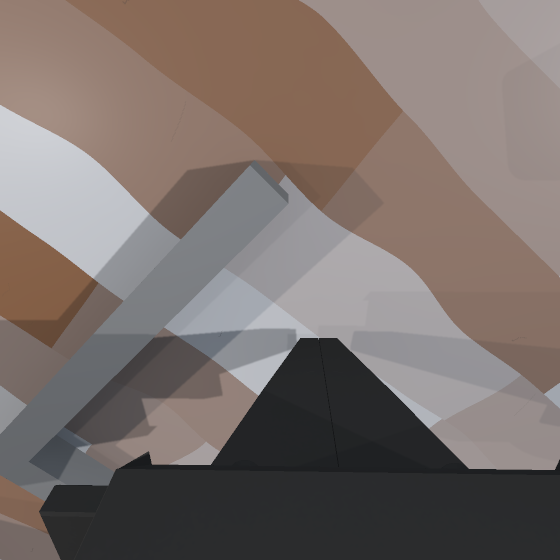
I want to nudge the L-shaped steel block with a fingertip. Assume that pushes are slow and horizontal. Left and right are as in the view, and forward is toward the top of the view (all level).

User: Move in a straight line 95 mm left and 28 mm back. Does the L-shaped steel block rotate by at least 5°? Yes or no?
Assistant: No

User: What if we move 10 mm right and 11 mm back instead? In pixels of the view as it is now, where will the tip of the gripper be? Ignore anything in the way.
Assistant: [345, 375]
